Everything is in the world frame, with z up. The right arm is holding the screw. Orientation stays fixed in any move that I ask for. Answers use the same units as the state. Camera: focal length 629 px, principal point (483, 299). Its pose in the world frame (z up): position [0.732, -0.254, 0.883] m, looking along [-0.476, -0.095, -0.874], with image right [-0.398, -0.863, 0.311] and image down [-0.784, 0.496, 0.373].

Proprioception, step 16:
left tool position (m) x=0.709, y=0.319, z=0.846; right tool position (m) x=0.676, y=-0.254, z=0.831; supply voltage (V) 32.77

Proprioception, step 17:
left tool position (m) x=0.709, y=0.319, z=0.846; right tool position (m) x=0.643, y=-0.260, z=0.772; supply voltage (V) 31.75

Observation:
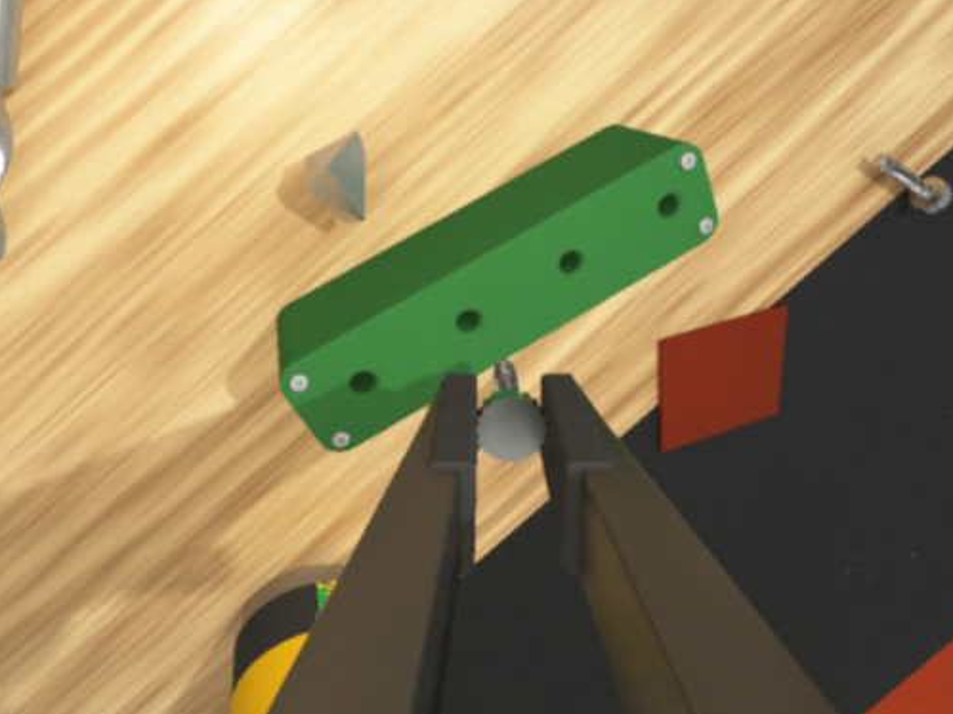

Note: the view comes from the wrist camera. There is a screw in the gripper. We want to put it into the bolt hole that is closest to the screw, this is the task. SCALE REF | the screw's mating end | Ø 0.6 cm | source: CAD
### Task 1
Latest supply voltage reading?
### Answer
31.75 V

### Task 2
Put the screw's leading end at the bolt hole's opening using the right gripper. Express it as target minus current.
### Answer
x=0.008, y=0.001, z=-0.017
